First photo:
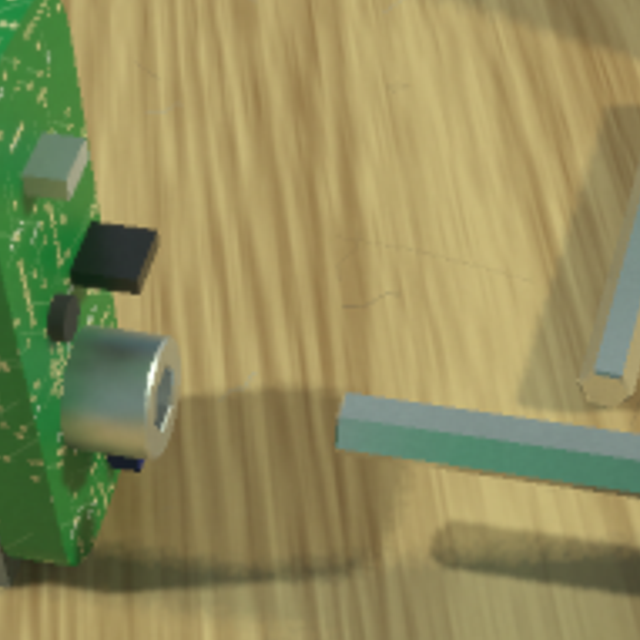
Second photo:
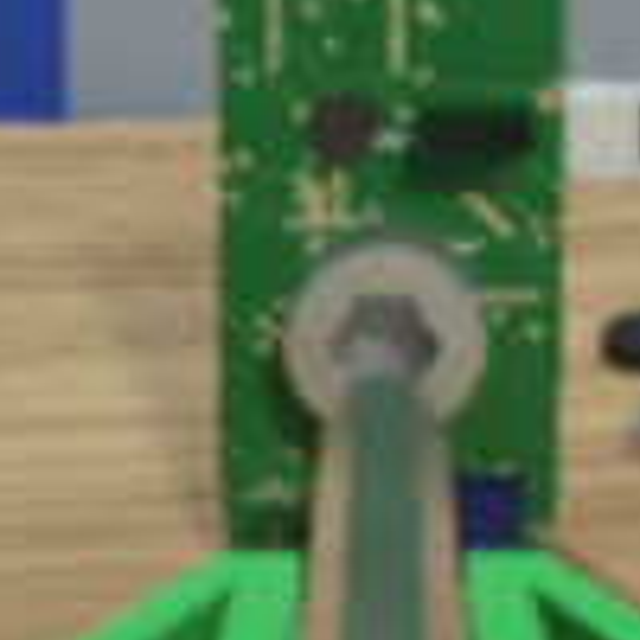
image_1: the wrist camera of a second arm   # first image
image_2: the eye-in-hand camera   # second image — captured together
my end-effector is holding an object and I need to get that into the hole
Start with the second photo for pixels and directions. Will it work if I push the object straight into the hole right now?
Yes. It's lined up and straight, so guide it straight in.
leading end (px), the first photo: (339, 423)
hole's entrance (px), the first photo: (164, 398)
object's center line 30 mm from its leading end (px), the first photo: (578, 457)
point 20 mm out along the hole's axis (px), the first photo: (319, 420)
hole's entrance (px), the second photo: (385, 345)
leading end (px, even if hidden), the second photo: (384, 426)
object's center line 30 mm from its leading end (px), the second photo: (383, 585)
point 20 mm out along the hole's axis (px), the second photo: (384, 417)
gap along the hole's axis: 22.6 mm
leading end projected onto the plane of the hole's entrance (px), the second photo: (385, 343)
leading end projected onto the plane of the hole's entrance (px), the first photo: (164, 397)

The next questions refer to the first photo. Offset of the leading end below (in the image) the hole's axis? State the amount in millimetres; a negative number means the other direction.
-0.1
